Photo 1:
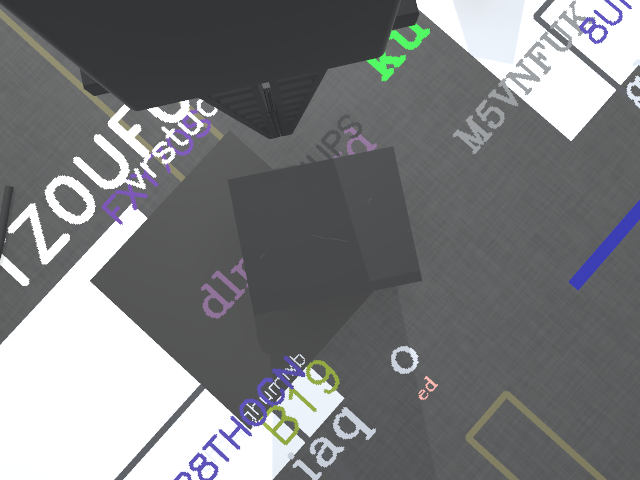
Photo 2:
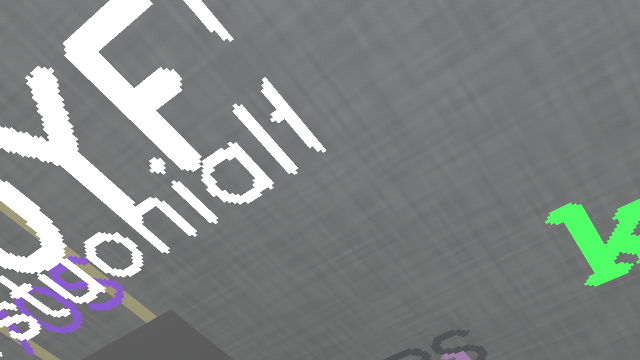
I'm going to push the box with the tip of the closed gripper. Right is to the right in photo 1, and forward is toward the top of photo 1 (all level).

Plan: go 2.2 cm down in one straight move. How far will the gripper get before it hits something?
About 1.3 cm
